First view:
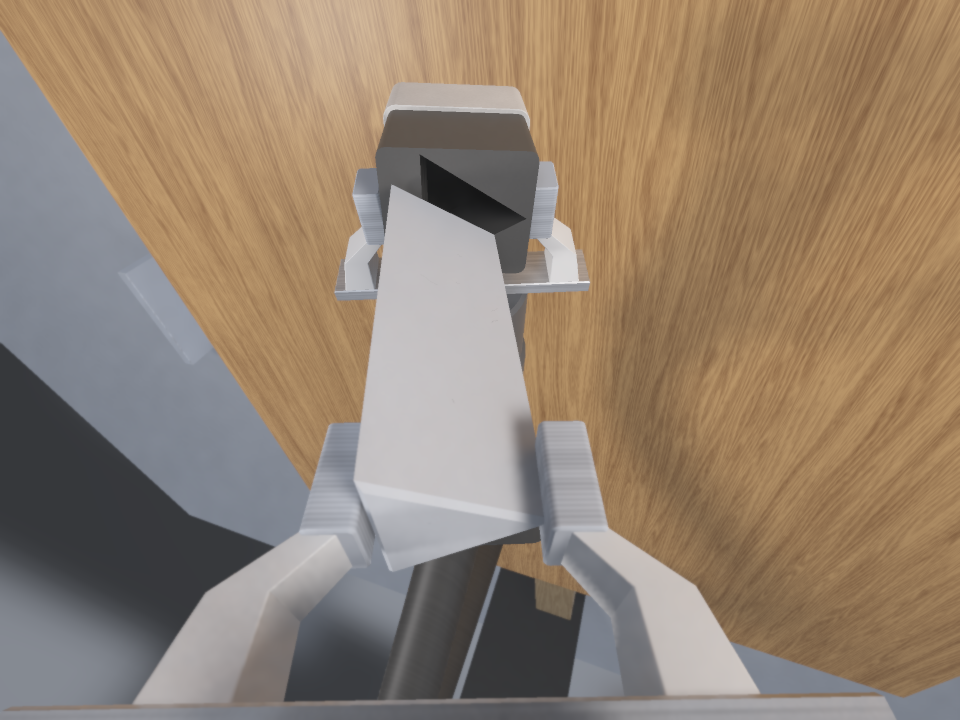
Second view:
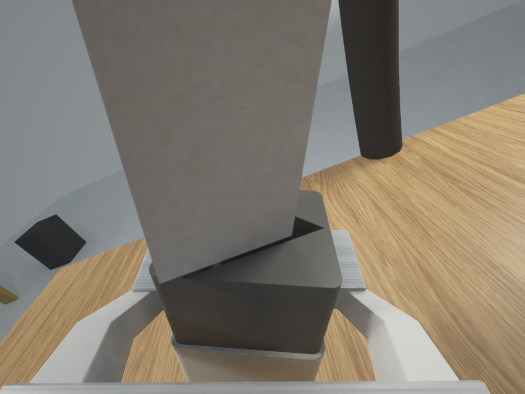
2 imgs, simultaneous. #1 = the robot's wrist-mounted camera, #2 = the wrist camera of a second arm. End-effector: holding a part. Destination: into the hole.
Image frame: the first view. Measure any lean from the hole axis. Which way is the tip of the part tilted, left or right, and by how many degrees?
Left, 2.3 degrees

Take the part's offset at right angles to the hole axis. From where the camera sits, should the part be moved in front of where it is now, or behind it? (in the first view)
in front

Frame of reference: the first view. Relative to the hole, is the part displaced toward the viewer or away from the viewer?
Away from the viewer

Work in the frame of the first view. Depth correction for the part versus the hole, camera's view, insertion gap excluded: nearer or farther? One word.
nearer

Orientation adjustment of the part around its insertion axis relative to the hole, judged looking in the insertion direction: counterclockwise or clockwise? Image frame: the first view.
clockwise

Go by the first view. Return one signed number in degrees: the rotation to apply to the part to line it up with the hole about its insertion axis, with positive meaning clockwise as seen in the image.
2.3

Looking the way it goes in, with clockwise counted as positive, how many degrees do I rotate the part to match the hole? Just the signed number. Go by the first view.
+2.3

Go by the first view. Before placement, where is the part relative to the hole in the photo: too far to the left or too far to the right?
It's too far to the left.

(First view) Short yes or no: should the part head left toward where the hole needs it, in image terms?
No
